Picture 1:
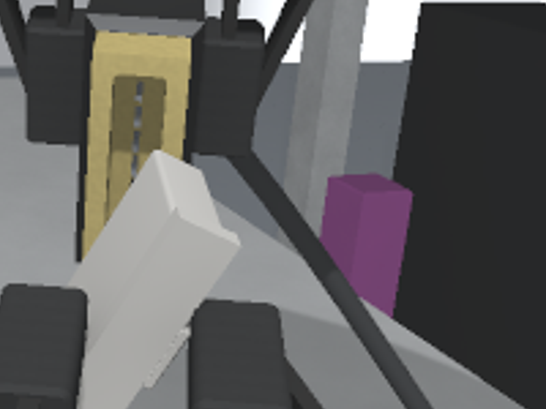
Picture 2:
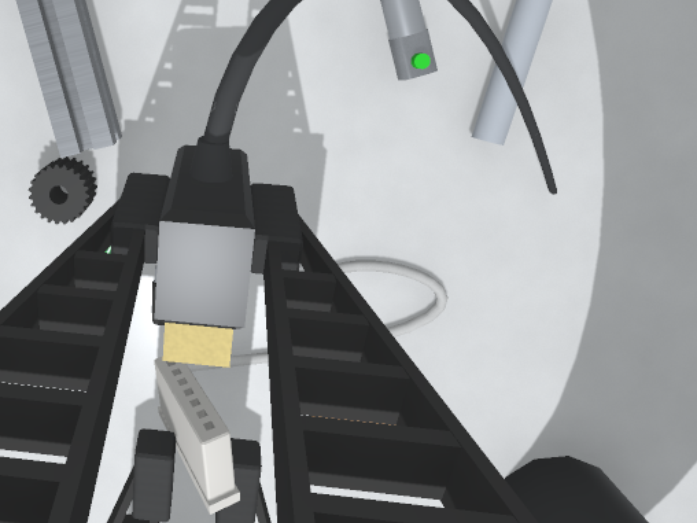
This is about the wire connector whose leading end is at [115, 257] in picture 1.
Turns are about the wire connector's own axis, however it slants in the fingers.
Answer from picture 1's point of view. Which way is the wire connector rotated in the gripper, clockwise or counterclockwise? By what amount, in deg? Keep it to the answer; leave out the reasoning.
clockwise, 27 deg
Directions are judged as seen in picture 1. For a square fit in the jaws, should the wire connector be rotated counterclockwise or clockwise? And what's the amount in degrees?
counterclockwise, 27 deg
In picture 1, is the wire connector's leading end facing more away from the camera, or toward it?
away
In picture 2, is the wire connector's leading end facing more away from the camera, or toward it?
toward
